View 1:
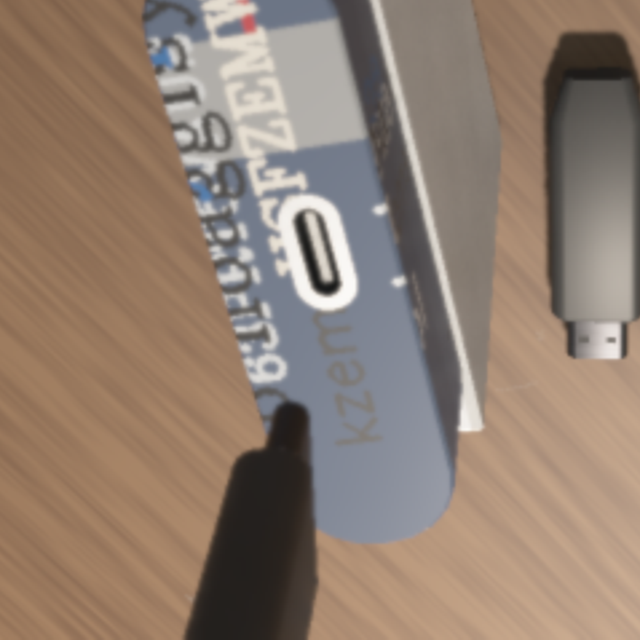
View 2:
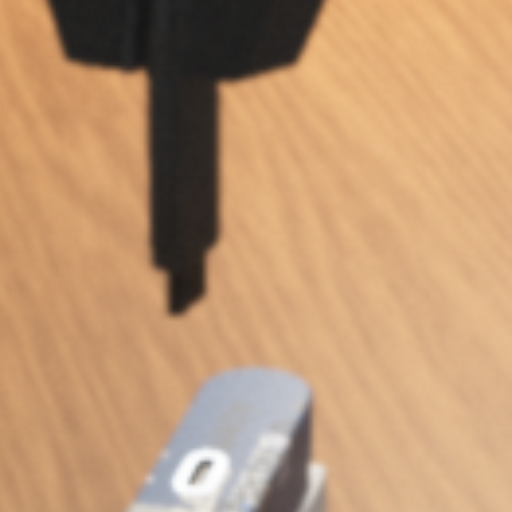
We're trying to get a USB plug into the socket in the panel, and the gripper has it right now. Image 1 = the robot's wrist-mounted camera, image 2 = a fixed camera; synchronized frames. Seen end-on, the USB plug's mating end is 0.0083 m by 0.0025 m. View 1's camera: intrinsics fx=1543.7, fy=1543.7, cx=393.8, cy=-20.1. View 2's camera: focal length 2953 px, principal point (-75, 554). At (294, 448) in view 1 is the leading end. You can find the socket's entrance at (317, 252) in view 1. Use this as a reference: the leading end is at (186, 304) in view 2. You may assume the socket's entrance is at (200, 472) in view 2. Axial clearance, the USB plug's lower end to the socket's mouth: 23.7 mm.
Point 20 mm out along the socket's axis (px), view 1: (277, 409)
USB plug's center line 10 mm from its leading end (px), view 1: (268, 556)
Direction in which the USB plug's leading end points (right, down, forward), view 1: [0.09, -0.38, 0.92]
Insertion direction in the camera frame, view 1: [0.09, -0.38, 0.92]
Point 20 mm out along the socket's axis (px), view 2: (198, 334)
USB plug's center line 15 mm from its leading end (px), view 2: (184, 194)
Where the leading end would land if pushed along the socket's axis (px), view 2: (189, 469)
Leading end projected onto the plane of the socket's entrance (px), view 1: (339, 255)

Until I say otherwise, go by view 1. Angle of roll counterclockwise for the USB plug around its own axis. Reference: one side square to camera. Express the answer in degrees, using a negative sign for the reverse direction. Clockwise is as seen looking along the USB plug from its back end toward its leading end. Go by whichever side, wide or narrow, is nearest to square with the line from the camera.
13

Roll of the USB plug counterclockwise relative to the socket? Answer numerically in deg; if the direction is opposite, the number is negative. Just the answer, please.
-12

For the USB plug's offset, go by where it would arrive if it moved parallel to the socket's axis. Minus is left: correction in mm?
-1.8 mm

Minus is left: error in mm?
1.8 mm
